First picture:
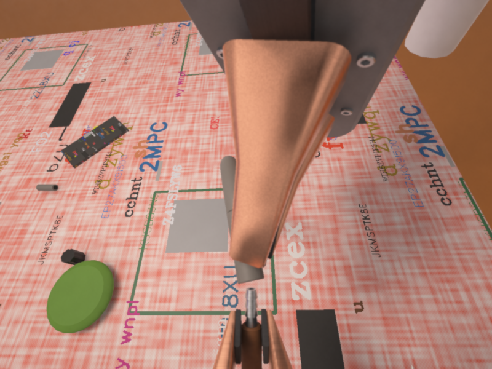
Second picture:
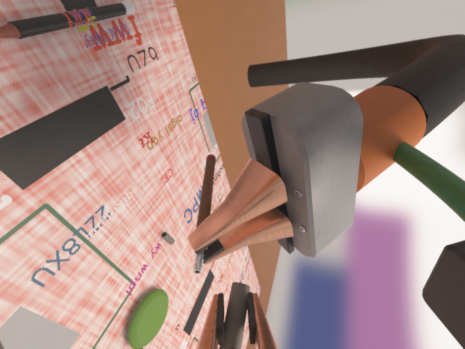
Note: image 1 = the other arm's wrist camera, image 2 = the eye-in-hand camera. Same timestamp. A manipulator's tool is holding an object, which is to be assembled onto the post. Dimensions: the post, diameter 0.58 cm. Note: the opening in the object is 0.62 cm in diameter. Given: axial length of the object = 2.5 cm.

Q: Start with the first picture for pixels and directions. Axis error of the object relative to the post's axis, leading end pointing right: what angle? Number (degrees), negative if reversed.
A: 11.1
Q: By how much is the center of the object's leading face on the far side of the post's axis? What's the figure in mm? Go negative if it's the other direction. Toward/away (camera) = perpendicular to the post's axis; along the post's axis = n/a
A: -25.0
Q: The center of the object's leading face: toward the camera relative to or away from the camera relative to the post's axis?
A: toward
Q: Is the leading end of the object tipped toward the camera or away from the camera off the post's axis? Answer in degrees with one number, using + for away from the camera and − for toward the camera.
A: -17.0
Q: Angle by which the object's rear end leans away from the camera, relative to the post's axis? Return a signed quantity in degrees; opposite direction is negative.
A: 17.0
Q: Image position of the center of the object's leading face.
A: (251, 281)
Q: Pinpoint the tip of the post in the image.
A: (251, 288)
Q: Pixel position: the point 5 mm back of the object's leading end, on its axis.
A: (248, 266)
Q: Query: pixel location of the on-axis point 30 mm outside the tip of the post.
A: (250, 221)
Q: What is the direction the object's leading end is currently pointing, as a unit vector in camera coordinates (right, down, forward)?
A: [0.19, 0.89, -0.41]
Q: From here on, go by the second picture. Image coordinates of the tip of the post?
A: (197, 271)
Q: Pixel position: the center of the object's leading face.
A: (241, 284)
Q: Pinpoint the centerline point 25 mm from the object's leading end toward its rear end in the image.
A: (230, 347)
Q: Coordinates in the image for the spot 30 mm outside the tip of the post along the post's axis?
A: (189, 336)
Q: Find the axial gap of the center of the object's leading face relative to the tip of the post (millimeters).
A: 10.6 mm
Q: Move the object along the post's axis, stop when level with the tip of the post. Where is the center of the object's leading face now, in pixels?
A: (240, 264)
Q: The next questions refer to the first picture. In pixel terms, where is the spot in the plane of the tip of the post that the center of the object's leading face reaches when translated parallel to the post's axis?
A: (251, 313)
